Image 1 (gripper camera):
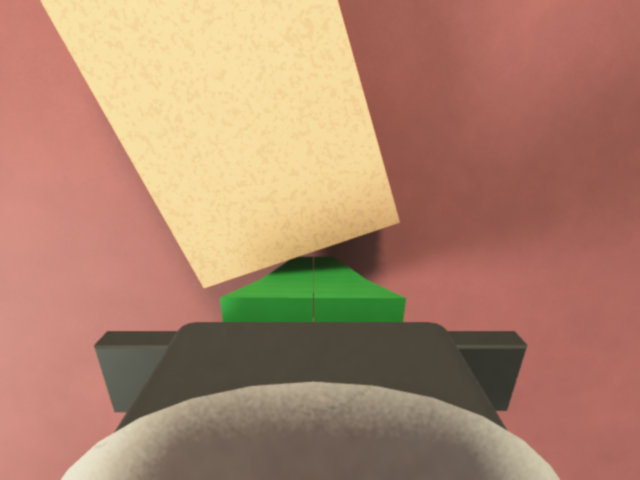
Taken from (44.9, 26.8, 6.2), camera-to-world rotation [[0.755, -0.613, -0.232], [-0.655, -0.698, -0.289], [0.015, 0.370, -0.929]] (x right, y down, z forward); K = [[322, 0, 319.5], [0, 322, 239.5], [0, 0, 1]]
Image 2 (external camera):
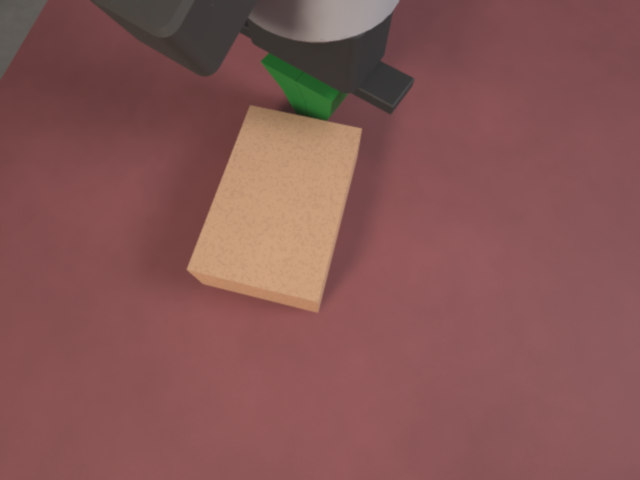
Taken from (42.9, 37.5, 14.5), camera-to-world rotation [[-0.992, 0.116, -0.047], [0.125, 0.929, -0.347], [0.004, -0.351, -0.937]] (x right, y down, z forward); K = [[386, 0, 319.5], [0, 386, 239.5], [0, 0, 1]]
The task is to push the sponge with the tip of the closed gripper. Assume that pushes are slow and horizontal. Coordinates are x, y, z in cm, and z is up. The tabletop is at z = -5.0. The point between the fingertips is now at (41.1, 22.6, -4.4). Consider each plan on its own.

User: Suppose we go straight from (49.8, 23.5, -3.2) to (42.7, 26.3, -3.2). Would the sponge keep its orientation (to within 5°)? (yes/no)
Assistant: no

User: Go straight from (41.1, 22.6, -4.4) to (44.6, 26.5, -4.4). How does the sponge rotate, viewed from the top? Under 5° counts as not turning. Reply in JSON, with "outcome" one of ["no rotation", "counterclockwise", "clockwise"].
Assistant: {"outcome": "counterclockwise"}

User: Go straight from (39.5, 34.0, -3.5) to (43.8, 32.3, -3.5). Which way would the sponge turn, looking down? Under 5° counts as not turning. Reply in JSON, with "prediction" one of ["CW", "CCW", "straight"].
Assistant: {"prediction": "CW"}
